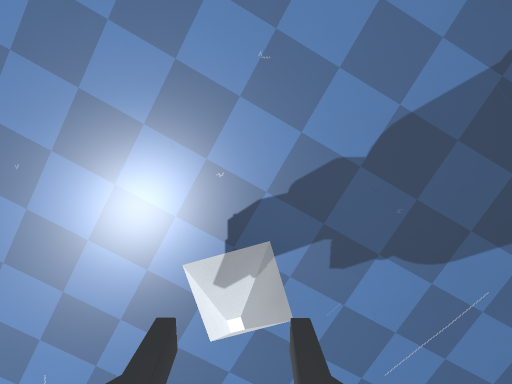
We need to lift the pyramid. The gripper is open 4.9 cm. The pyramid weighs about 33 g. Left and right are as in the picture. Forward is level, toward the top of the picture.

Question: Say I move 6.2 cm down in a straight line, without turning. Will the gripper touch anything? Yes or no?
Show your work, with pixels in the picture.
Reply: Path of the gripper's tip: (233, 335) to (240, 270)
Height above the table: 5.8 cm to -0.4 cm
After 4.7 cm, a finger hits the pyramid at (196, 281).
Answer: Yes
